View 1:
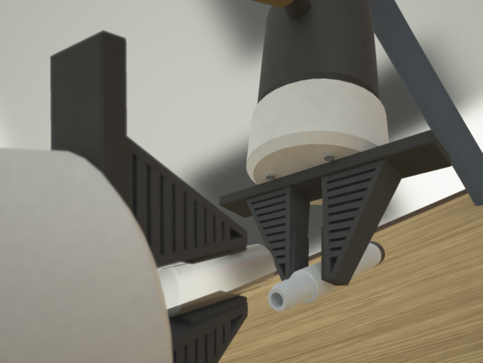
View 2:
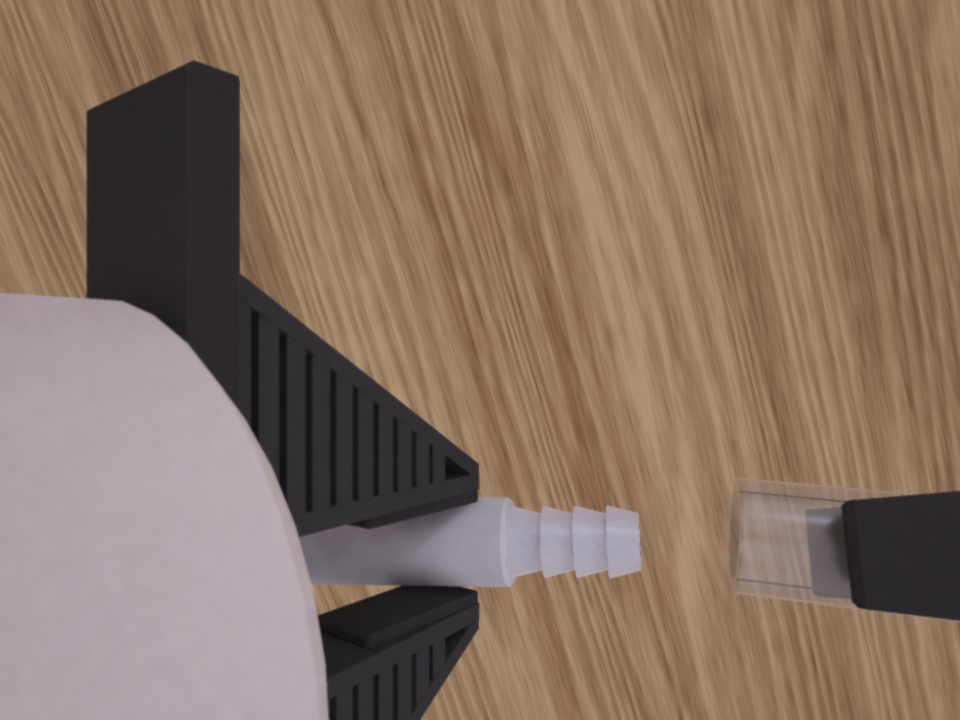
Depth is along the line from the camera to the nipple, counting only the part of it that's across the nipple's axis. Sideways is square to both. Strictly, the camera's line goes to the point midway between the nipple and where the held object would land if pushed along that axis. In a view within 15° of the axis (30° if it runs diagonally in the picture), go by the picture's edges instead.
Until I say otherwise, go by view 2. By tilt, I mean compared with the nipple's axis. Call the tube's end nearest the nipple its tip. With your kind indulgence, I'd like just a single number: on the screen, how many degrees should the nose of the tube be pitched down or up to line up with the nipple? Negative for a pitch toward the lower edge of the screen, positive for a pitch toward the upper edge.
-7°
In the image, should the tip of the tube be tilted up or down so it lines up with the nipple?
down
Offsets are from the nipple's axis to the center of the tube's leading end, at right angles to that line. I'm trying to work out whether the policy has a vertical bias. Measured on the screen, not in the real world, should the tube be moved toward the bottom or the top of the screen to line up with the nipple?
Bottom
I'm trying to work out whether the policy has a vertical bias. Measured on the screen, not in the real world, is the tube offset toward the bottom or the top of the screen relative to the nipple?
Top
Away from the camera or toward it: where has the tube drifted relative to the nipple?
Toward it
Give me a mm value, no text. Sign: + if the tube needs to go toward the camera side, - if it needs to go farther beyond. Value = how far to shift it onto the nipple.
-15.4
